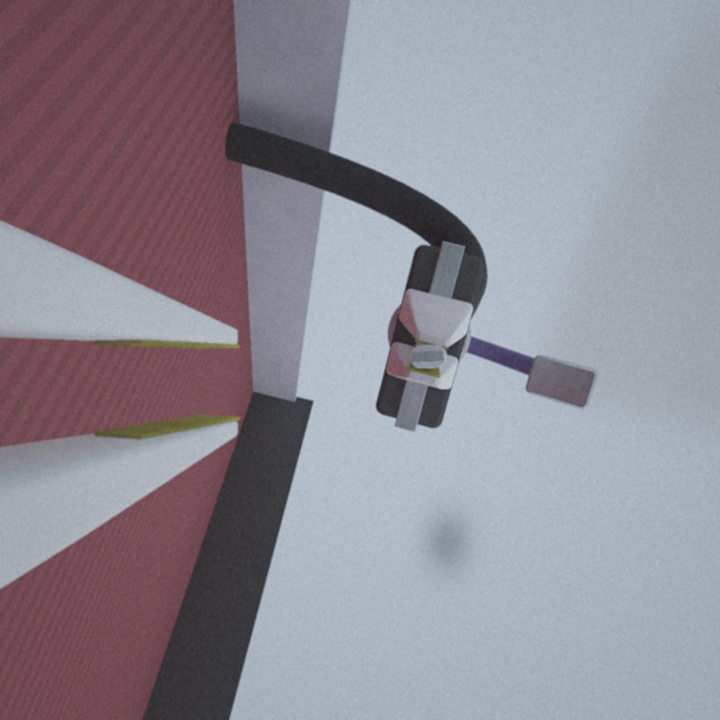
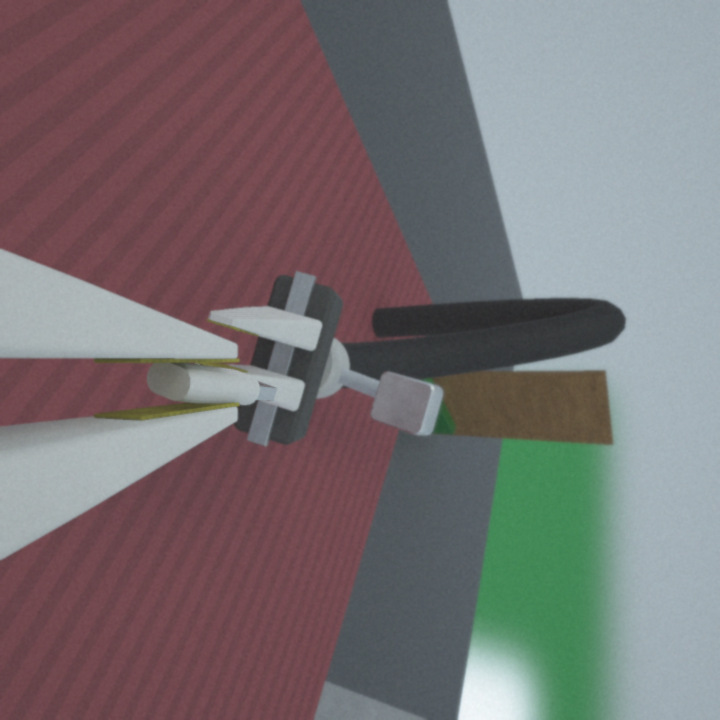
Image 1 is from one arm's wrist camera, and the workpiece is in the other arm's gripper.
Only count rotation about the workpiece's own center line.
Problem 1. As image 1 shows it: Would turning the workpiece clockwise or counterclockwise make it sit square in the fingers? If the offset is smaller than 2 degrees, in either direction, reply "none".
Clockwise
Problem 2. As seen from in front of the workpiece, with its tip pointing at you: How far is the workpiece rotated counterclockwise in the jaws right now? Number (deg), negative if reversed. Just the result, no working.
17
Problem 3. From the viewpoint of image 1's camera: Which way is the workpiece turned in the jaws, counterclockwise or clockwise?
Counterclockwise
